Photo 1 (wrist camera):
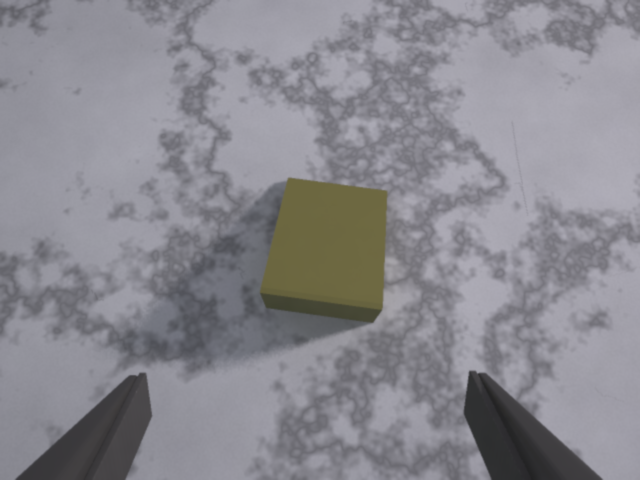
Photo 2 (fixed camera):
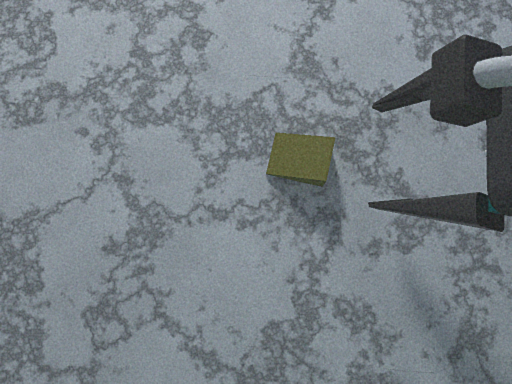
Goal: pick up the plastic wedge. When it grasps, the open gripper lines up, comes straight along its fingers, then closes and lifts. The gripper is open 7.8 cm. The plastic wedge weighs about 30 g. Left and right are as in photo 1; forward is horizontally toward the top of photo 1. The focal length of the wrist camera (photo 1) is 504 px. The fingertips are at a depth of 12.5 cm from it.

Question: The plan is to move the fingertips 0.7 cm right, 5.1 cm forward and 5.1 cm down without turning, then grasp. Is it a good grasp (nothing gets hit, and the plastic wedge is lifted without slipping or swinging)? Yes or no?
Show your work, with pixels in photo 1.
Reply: Open fingertips: (224, 256) and (431, 255)
Their height above the table: 0.9 cm
Way in: clear.
The fingers overlap it by 2.8 cm from their tips.
Width at the pads: 4.4 cm
Once gripped, the pads press on it head-on.
Weight: about 30 g
Center of mass: (327, 259)
The pads can hold that.
Answer: Yes
